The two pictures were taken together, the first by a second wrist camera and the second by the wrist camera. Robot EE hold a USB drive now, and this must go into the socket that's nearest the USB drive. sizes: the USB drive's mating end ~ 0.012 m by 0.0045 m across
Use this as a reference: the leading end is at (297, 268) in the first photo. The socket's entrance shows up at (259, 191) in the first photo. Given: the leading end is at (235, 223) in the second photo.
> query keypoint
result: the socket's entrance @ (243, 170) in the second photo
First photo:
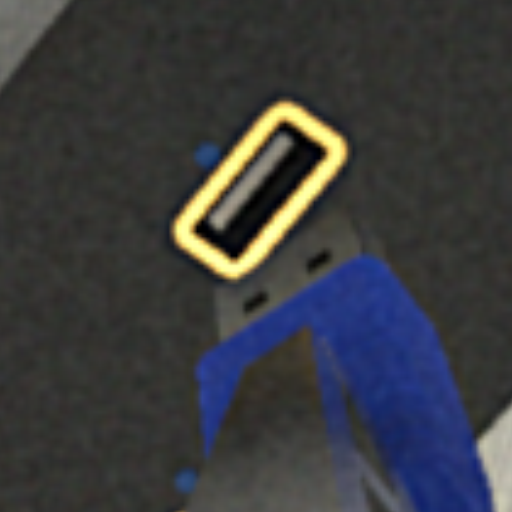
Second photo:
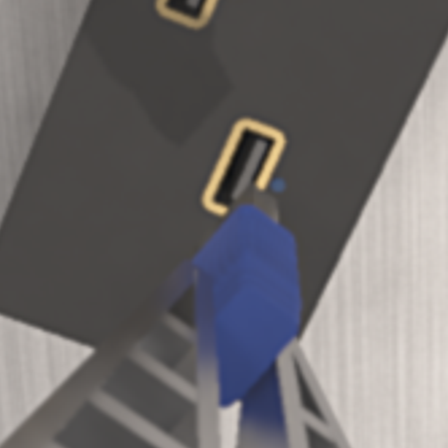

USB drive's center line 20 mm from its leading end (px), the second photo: (235, 288)
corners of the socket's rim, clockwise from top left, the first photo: (283, 114), (333, 150), (236, 266), (186, 231)
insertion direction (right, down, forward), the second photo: [-0.03, -0.34, 0.94]
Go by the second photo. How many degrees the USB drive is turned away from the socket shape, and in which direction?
16° clockwise
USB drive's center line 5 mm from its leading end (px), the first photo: (304, 300)
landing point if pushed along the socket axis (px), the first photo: (273, 182)
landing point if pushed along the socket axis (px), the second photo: (237, 177)
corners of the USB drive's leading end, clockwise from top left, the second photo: (251, 180), (277, 200), (220, 265), (194, 246)
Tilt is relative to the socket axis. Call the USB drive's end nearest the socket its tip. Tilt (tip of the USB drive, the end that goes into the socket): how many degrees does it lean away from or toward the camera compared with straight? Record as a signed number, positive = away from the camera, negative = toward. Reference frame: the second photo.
2°
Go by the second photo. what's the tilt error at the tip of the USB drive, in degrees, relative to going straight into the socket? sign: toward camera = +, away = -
-2°
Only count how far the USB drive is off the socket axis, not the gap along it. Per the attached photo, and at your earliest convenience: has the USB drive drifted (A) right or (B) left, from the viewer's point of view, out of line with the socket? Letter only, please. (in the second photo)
B
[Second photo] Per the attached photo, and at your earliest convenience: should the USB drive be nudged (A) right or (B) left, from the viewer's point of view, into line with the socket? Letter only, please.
A
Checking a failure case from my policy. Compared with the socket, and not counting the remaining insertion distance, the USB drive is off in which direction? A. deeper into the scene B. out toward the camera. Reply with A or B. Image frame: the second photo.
A
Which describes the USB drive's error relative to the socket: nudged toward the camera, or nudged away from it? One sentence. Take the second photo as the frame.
It's nudged away from the camera.
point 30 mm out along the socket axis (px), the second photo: (241, 262)
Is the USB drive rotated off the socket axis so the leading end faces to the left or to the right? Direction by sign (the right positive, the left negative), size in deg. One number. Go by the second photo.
-1
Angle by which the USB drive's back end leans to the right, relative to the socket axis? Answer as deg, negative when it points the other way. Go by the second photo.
1
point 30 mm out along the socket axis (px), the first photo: (306, 372)
